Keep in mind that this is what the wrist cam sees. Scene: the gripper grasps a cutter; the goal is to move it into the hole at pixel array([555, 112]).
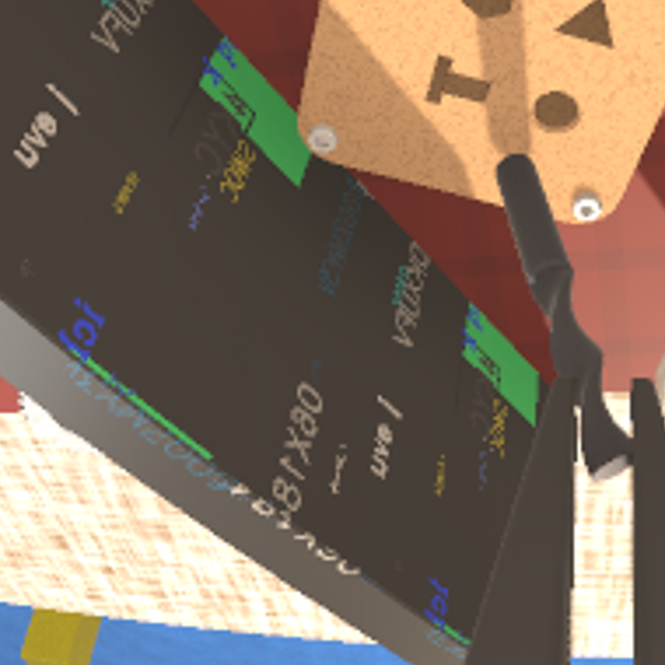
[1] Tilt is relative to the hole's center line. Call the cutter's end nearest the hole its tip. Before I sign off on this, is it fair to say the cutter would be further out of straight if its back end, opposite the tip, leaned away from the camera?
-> No
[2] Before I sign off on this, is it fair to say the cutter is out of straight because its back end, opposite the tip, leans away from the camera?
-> No
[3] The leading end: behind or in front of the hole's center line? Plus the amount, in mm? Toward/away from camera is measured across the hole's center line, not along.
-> behind, 11.8 mm
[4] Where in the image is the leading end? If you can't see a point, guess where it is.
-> (514, 168)
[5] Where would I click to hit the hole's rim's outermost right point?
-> (577, 114)
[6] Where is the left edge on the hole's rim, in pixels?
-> (532, 110)
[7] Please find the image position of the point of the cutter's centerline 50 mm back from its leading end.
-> (577, 356)
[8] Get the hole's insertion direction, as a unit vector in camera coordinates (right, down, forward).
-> [0.01, -0.74, 0.67]
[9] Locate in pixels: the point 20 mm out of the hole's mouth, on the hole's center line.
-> (550, 179)
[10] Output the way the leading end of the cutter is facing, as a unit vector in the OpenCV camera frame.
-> [-0.25, -0.70, 0.67]
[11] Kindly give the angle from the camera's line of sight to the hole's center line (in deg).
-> 34°
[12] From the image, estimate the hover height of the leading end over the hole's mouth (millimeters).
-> 2.3 mm
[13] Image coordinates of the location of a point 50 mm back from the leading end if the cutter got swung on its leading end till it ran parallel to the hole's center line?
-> (491, 371)
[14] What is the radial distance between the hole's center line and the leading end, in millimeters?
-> 13.5 mm
